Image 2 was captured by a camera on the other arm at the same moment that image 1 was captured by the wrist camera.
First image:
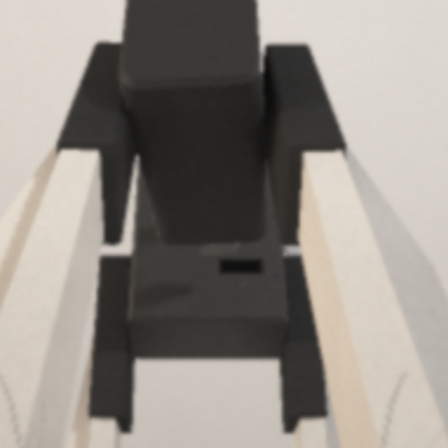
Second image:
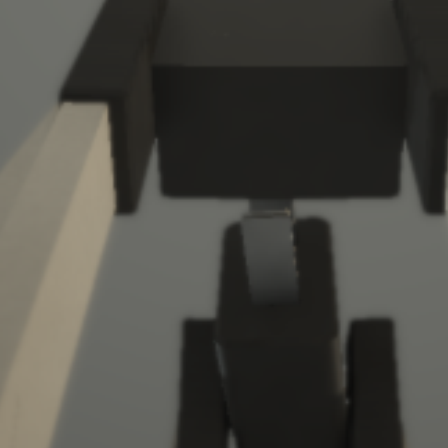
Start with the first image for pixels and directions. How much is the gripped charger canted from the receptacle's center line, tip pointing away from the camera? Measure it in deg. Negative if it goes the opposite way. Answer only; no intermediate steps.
1
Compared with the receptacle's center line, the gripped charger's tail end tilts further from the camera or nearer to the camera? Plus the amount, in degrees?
1° nearer
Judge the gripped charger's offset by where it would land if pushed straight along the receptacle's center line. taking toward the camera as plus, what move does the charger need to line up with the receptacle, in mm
-1.9 mm
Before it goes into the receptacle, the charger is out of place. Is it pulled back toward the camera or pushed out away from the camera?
Pulled back
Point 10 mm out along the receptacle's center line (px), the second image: (236, 187)
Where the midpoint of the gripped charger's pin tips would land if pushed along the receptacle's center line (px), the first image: (218, 243)
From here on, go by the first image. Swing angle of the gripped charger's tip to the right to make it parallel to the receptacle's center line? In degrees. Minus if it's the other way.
-5
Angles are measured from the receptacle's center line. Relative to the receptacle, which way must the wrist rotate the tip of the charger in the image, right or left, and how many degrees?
Left, 5 degrees
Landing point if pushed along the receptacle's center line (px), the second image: (265, 132)
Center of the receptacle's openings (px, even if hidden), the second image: (234, 125)
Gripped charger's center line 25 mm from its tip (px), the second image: (282, 320)
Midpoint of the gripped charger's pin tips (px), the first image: (219, 219)
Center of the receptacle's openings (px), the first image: (240, 236)
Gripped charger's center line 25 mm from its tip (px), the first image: (207, 134)
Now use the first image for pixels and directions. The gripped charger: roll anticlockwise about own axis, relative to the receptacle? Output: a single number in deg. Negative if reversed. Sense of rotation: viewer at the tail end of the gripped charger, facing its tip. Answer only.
0
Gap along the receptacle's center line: 8.3 mm
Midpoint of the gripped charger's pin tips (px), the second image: (265, 184)
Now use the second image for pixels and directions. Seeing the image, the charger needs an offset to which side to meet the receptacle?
The left
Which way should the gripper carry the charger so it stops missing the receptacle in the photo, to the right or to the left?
It should carry it to the left.
